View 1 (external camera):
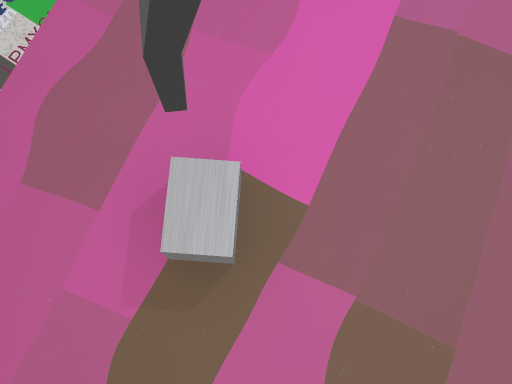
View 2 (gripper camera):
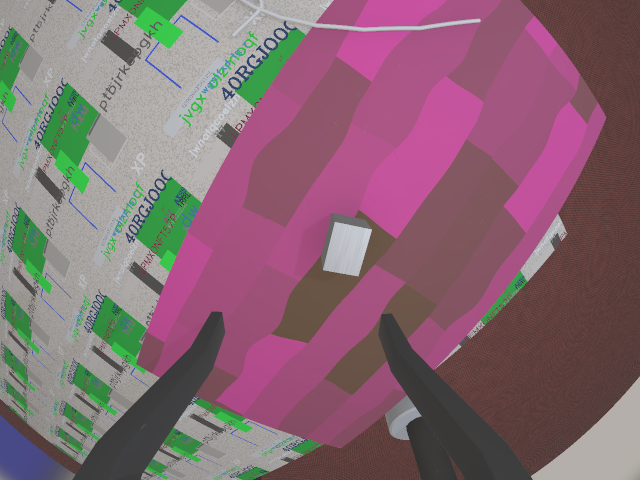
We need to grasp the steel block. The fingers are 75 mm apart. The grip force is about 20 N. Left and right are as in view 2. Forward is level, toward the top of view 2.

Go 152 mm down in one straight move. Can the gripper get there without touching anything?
No
